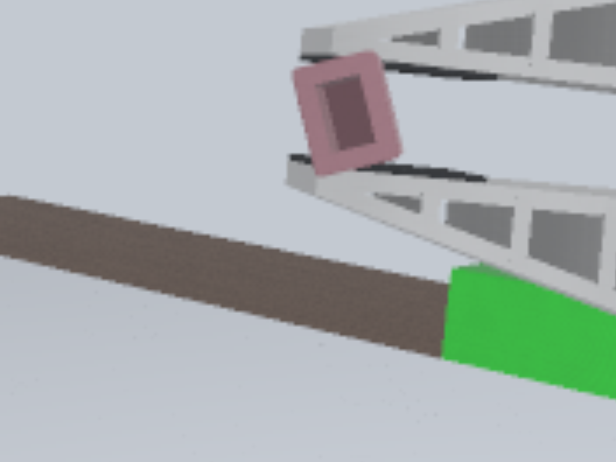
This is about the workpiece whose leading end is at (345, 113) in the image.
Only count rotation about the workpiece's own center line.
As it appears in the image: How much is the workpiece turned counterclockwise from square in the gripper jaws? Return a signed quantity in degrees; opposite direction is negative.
20
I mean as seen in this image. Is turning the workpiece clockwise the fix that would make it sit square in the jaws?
Yes
